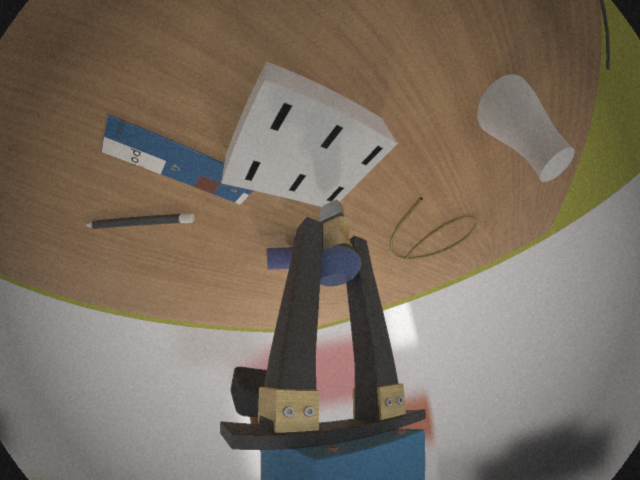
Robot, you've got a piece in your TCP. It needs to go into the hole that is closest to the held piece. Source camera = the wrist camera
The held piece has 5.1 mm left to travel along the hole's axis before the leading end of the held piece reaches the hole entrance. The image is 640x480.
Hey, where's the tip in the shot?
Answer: [331, 203]
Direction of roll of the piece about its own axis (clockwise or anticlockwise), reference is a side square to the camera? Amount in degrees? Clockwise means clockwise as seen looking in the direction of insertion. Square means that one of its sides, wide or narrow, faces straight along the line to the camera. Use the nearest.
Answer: 31° anticlockwise
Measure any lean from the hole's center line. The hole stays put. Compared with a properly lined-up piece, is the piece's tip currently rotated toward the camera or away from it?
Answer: The tip is rotated 9° away from the camera.
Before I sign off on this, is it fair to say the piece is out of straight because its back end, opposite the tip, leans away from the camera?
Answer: No
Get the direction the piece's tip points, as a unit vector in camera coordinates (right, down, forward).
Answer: [0.00, -0.81, 0.59]
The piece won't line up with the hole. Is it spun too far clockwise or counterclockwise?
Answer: It's spun 24° too far clockwise.
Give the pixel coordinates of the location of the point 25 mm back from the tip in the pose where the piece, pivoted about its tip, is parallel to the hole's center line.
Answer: [338, 235]
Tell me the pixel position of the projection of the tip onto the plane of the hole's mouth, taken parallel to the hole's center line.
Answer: [329, 197]
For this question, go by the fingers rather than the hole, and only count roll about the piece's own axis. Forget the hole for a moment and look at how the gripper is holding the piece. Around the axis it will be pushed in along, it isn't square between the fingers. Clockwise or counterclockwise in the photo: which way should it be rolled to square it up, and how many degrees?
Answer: counterclockwise, 24 degrees
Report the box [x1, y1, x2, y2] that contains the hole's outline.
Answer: [326, 186, 344, 201]
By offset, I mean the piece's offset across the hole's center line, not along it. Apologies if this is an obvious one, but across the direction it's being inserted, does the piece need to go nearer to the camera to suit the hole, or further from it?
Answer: nearer
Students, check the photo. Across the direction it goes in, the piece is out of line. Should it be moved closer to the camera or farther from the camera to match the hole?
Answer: Closer
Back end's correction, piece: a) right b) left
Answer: a
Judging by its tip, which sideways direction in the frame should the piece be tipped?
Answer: Left
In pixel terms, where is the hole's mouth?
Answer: [335, 194]
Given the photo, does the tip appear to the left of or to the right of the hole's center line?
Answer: left
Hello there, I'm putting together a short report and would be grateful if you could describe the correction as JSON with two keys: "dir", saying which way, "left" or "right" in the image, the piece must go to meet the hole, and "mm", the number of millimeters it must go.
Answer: {"dir": "right", "mm": 4}
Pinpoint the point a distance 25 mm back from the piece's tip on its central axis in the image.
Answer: [332, 233]
